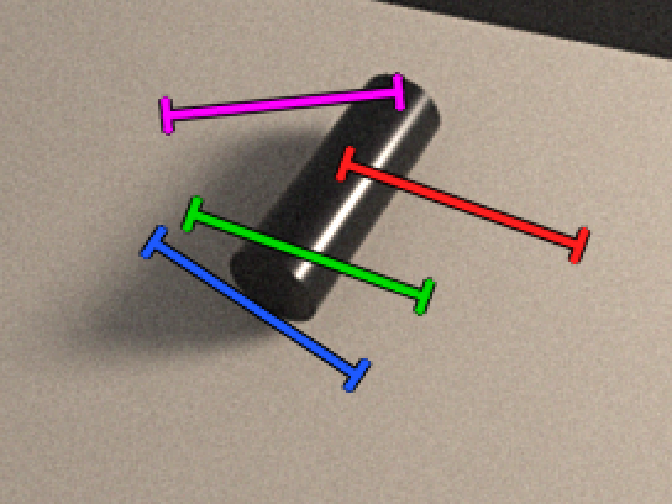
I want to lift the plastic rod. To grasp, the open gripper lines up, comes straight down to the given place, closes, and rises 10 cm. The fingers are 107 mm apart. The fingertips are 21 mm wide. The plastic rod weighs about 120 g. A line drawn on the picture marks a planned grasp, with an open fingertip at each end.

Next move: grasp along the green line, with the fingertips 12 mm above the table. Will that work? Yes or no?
Yes
